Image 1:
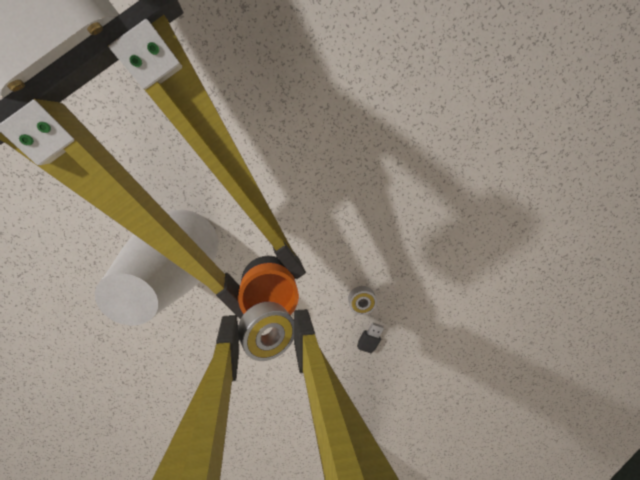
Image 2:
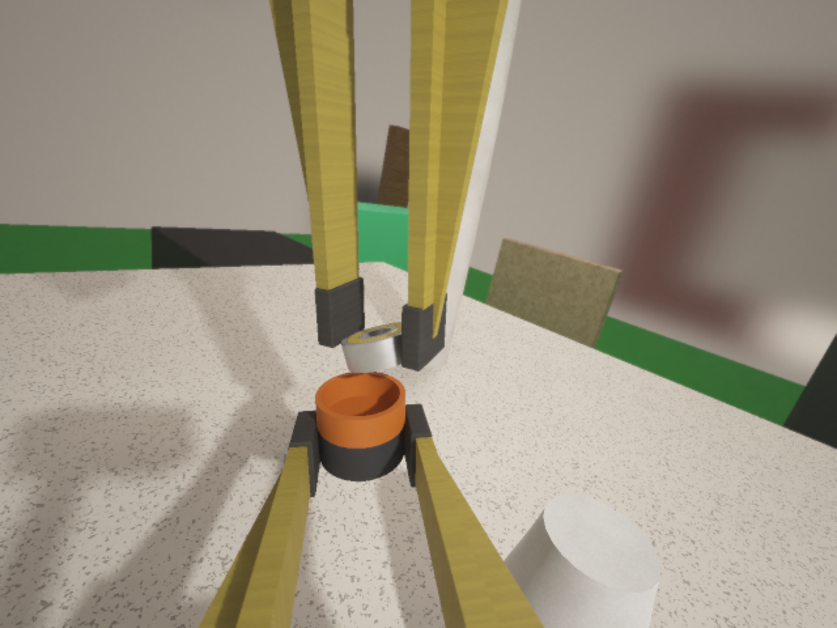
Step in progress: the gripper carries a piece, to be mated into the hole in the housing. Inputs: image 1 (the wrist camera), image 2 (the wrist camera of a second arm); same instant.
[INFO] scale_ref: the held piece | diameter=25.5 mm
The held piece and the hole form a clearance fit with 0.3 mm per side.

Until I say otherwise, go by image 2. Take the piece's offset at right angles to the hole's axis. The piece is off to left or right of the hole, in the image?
Right
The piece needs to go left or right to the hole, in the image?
Left
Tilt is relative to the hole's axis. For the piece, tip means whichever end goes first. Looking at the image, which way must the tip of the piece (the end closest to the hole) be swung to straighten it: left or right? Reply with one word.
left
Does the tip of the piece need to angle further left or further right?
Further left
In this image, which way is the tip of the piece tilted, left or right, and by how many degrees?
Right, 13 degrees
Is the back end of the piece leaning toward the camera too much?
No
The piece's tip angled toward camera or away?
toward
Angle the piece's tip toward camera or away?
away
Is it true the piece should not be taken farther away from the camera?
Yes
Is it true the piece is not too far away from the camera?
No
